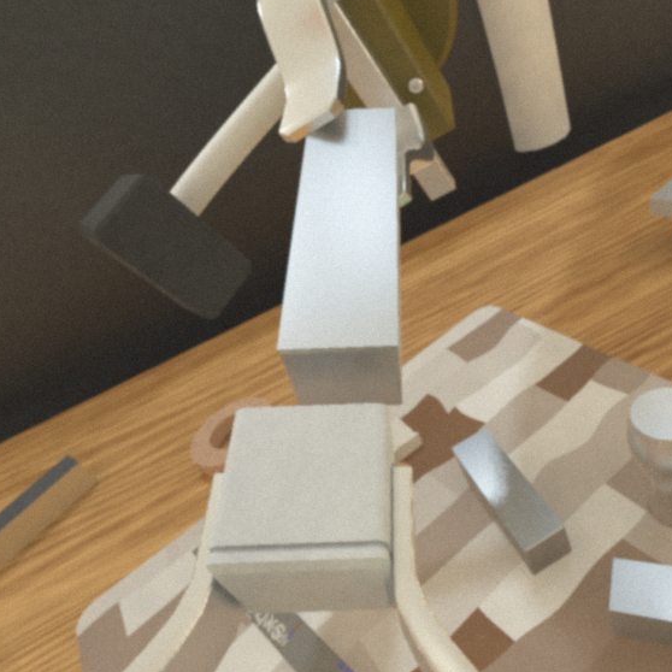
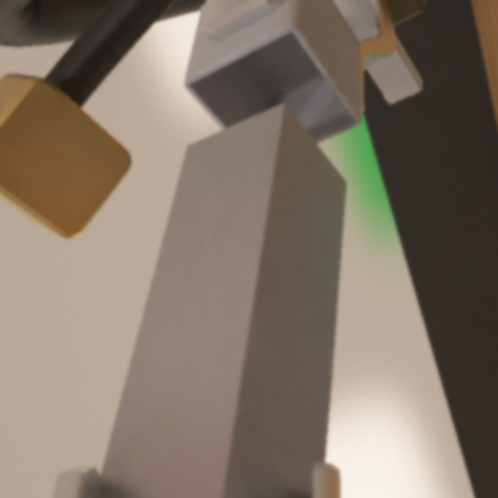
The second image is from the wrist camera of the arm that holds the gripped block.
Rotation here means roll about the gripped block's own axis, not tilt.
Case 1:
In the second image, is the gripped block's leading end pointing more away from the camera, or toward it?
away
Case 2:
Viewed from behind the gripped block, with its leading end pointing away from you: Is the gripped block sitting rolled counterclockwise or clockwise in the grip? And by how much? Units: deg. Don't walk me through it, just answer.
counterclockwise, 30°
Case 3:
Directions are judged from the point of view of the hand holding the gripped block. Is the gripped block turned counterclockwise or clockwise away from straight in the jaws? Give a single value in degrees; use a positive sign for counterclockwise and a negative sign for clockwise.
30
